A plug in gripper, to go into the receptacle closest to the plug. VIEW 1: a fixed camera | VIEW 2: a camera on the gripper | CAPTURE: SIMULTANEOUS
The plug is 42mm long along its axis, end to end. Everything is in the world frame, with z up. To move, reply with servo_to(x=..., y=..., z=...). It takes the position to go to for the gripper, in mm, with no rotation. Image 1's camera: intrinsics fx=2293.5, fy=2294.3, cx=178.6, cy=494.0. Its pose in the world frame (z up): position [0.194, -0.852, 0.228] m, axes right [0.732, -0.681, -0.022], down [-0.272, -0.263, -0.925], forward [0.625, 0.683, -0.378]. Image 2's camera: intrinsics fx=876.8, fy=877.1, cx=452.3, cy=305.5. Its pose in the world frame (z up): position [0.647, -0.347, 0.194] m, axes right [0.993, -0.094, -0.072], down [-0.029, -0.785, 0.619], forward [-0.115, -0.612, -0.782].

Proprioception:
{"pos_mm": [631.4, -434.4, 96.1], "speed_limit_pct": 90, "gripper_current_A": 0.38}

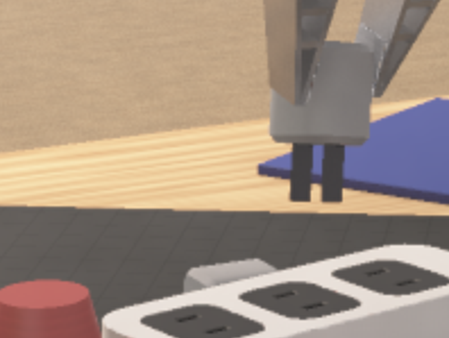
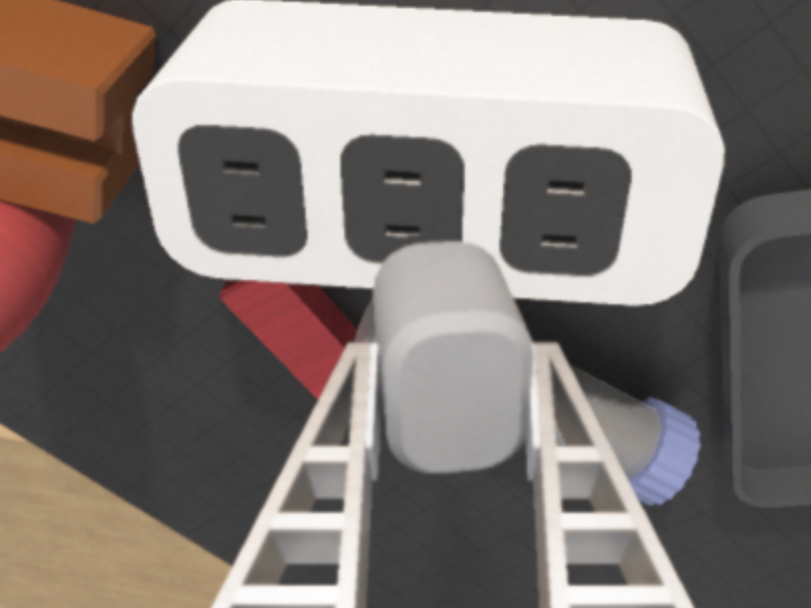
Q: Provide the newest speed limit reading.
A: 90%
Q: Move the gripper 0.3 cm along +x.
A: servo_to(x=634.4, y=-434.4, z=96.1)
